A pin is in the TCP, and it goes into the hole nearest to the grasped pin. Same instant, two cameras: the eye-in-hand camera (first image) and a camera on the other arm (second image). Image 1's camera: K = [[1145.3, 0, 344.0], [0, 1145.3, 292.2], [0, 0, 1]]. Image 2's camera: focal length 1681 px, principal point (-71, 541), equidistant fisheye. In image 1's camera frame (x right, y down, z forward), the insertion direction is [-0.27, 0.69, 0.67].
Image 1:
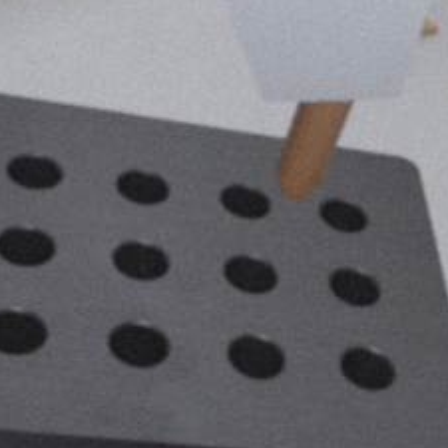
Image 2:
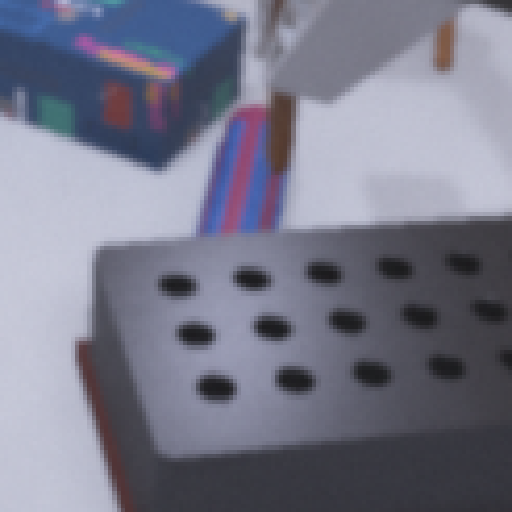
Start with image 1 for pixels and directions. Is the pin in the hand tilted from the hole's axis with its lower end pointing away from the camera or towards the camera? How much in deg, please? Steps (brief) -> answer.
If it were straight, the pin would be seen about 51° from end-on
It's seen about 47° from end-on
Its upper end leans 51 - 47 = 4° towards the camera, so its lower end points away from the camera
Answer: 4° away
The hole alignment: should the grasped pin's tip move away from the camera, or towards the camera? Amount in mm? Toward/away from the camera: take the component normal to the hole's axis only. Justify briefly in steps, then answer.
Image 1: lower end at (291, 191), hole at (256, 356)
Image 2: lower end at (277, 171), hole at (251, 279)
Let g be the gap along the axis, d the offset away from image 1's camera, and s the offset to the right in image 1
s ≈ -2.2 mm
In image 1 it looks 17.9 mm out along the axis: 0.68 g + 0.73 d + 0.01 s = 17.9
In image 2 it looks 19.3 mm out along the axis: 0.79 g - 0.61 d - 0.04 s = 19.3
Solving: g = 25.2 mm, d = 1.1 mm
Answer: 1.1 mm towards
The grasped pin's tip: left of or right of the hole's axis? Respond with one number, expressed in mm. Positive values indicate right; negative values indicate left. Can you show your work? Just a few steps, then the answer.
Lower end at (291, 191), hole at (256, 356)
Gap along the axis ≈ 25.1 mm
Pushed straight in, it lands at (241, 344)
Its miss has a component of 17.9 px left
Scale that way ≈ 8.23 px/mm
Offset = 17.9 / 8.23 = 2.2 mm
Answer: -2.2
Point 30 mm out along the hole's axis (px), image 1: (320, 168)
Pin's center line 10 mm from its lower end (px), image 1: (317, 123)
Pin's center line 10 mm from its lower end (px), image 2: (281, 121)
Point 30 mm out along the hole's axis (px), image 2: (268, 143)
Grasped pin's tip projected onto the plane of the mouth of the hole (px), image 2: (263, 283)
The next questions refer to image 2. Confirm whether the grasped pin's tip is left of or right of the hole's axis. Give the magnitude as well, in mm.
2.2 mm right
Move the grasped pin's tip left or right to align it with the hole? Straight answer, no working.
Left
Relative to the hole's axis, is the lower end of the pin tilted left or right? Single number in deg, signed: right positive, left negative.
3
